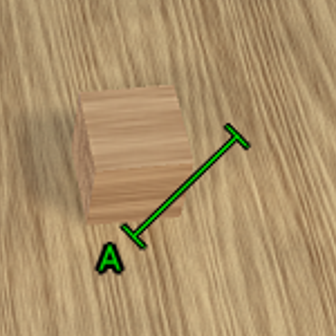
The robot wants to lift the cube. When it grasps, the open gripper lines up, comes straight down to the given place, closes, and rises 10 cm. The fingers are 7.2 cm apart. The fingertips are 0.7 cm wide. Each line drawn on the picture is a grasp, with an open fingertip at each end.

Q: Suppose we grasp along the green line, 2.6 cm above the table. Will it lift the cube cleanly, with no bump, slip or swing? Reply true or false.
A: false
